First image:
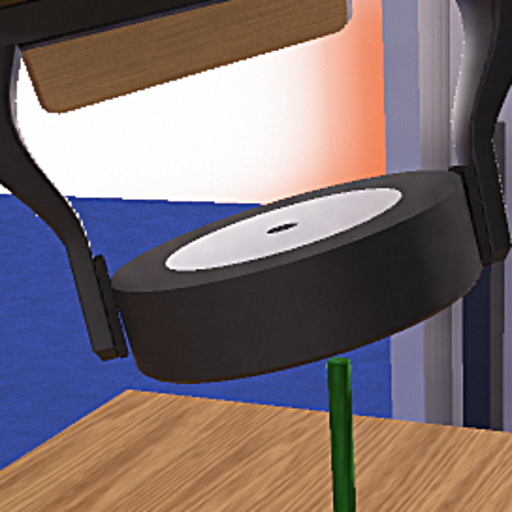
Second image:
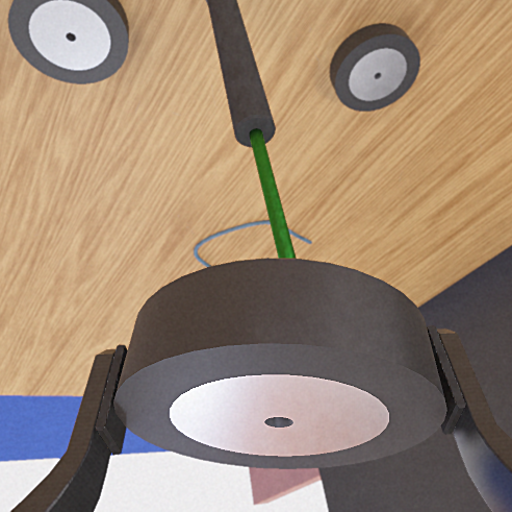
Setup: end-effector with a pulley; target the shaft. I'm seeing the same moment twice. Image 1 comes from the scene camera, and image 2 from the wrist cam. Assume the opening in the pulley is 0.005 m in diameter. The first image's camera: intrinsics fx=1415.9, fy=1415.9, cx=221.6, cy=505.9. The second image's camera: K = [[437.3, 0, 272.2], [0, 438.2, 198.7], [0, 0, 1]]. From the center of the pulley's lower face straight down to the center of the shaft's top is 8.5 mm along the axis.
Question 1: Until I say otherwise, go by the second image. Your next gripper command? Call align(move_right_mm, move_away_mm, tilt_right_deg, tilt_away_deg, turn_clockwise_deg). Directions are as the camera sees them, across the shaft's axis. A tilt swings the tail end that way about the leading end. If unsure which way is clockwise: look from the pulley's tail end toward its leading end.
align(5.5, -2.5, 11, 7, 0)
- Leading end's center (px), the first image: (307, 317)
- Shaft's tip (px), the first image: (338, 359)
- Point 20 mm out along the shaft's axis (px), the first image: (333, 236)
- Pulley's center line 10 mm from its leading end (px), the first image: (290, 255)
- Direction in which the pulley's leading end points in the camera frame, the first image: [0.29, 0.90, 0.34]
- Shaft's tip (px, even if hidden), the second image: (296, 292)
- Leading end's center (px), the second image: (279, 343)
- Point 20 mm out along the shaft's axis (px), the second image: (321, 394)
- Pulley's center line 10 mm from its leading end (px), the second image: (279, 396)
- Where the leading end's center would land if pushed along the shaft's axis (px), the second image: (271, 304)
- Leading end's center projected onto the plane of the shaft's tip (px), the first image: (310, 369)
